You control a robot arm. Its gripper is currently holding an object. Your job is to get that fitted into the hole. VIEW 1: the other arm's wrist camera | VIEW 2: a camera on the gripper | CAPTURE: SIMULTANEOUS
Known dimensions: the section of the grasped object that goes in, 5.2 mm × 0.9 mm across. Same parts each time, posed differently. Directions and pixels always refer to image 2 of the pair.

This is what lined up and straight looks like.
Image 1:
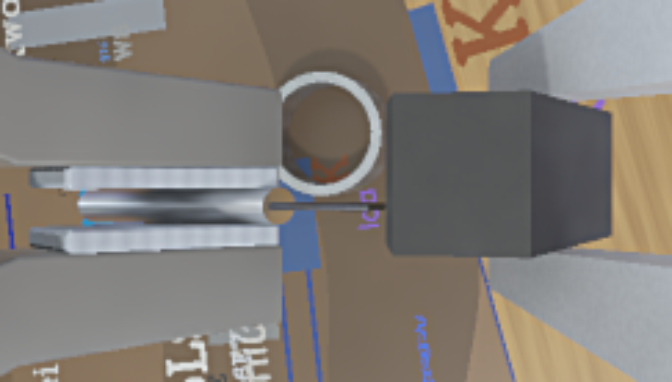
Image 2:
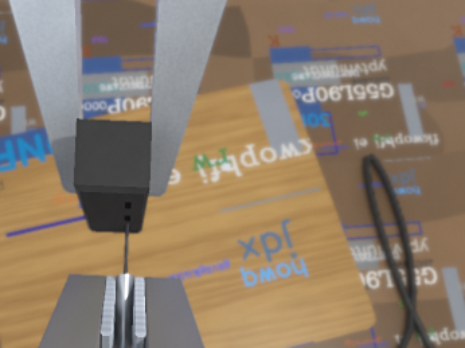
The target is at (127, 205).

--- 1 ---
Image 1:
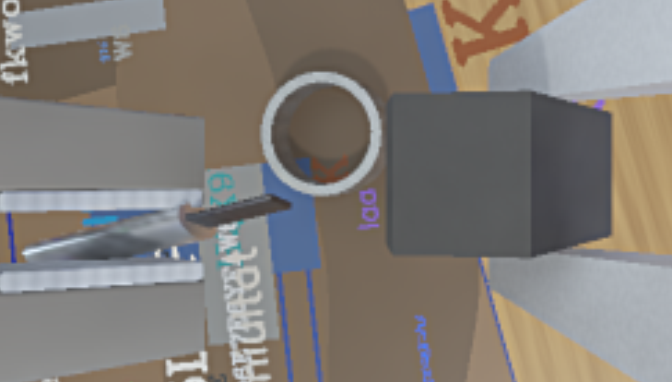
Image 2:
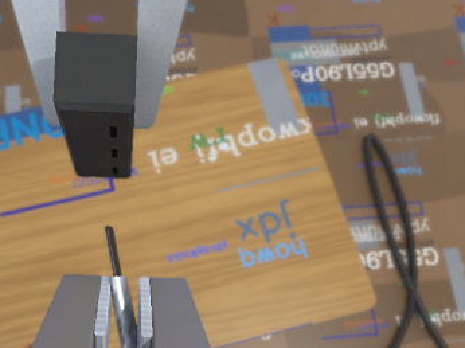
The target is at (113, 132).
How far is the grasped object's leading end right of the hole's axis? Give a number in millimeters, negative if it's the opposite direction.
0

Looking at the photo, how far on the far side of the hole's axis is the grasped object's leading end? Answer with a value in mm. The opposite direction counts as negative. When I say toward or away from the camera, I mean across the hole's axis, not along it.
6

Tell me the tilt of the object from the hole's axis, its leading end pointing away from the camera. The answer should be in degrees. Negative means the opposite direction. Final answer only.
-3.2

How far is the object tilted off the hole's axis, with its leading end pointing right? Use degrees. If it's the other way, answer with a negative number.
-12.5
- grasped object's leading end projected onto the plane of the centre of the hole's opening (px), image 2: (112, 143)
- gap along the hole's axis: 20 mm

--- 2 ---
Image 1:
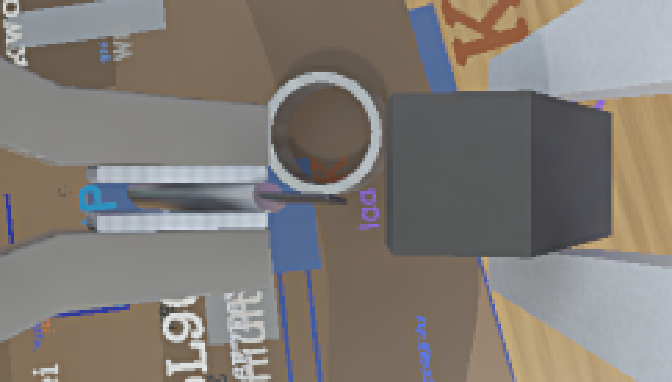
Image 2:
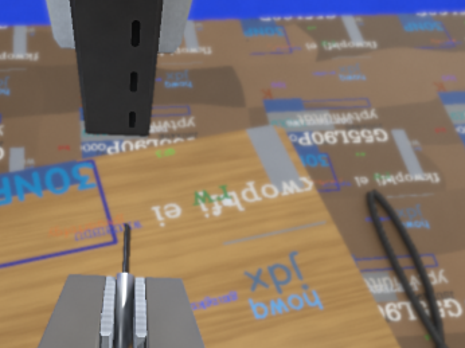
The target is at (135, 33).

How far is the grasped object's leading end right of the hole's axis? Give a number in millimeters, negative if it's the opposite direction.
0

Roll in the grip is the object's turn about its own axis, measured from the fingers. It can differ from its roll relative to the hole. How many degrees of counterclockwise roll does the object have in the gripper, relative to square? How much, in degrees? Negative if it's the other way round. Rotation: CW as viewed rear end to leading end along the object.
11.4

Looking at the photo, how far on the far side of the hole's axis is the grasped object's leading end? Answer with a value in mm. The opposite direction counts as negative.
32

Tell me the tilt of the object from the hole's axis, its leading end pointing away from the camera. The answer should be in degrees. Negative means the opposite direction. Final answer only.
-9.3

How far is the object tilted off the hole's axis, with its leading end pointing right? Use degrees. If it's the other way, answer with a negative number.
0.4
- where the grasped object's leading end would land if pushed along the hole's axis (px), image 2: (130, 138)
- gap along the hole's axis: 25 mm

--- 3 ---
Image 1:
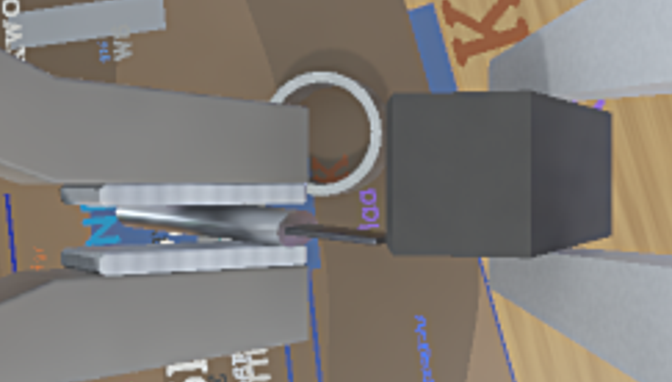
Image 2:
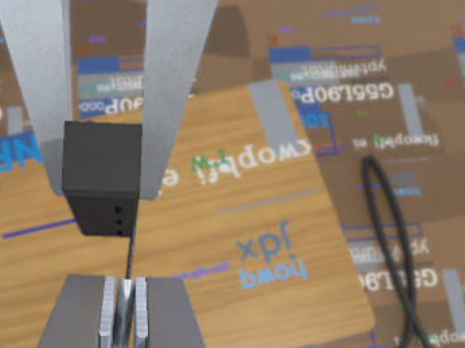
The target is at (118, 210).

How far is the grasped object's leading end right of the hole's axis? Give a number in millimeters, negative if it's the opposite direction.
4

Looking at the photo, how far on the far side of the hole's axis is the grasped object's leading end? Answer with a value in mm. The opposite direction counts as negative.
0

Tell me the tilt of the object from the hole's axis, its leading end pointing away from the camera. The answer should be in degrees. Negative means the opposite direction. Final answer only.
-8.9

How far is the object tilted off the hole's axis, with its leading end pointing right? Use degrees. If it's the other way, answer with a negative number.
4.4
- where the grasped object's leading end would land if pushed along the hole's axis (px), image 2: (134, 210)
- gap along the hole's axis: 4 mm

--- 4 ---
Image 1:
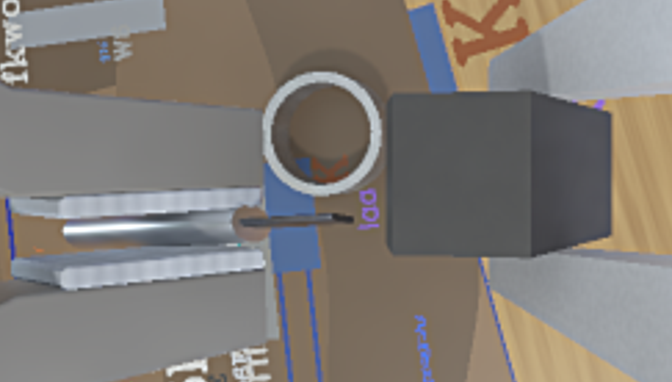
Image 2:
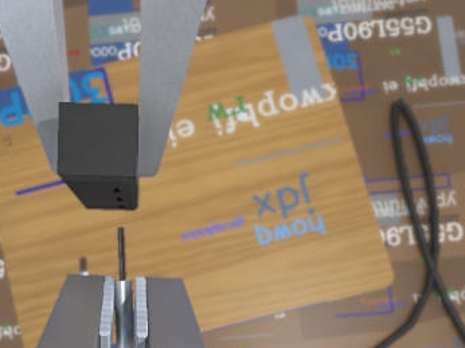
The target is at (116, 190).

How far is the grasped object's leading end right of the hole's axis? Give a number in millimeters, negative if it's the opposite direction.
1

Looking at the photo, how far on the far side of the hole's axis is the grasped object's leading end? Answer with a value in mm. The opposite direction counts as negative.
-1

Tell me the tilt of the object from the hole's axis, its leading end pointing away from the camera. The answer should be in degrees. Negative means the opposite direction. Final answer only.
-4.9

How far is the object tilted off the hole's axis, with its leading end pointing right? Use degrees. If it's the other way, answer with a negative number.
-4.0
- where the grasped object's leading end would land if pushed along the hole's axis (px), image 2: (122, 189)
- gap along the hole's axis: 9 mm
